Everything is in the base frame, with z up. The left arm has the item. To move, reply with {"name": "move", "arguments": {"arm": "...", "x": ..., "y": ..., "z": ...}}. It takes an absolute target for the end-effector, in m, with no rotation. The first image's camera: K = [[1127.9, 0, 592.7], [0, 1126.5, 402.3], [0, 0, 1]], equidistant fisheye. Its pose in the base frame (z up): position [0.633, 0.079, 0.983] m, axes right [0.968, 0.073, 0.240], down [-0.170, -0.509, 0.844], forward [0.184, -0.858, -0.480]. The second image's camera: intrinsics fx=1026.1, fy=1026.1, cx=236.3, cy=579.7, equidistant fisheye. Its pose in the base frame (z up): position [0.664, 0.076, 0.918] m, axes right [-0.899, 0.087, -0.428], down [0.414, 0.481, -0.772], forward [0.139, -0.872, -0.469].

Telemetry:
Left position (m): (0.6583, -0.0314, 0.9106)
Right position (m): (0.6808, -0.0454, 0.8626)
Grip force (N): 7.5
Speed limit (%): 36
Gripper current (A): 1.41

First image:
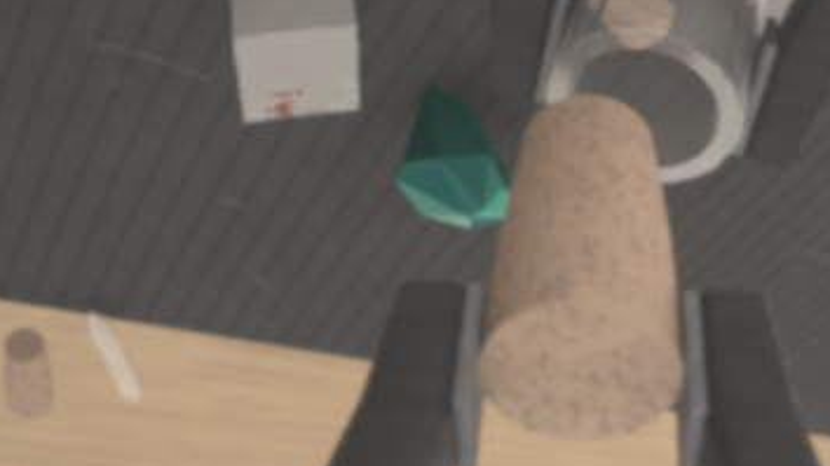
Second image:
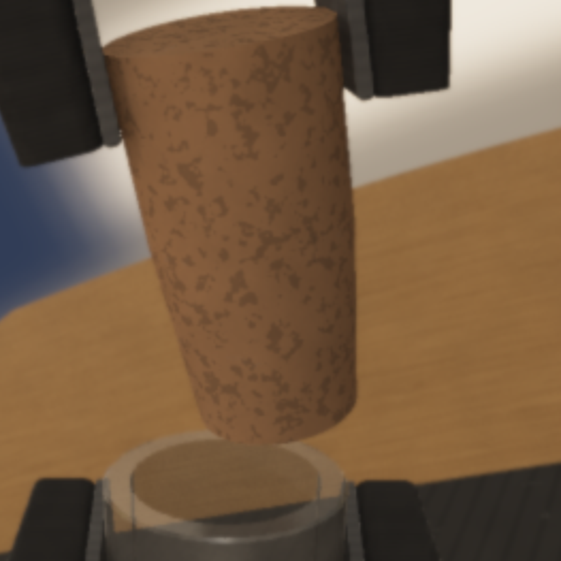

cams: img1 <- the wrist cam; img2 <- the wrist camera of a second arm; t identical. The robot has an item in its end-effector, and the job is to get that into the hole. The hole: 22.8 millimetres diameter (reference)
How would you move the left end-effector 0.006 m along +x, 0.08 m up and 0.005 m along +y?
{"name": "move", "arguments": {"arm": "left", "x": 0.6643, "y": -0.0264, "z": 0.9906}}
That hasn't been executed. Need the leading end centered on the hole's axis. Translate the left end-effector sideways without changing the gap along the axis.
{"name": "move", "arguments": {"arm": "left", "x": 0.6639, "y": -0.0305, "z": 0.9132}}
